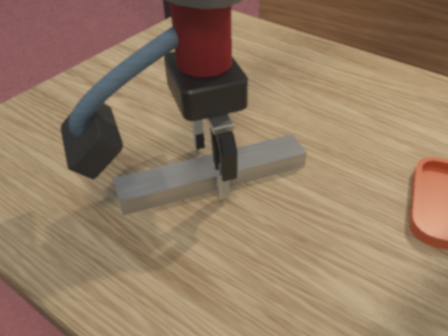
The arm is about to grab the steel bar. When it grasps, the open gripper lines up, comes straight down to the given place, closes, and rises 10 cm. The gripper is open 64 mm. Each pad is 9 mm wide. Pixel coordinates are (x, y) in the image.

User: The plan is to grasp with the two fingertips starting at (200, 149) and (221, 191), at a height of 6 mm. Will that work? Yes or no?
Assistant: Yes
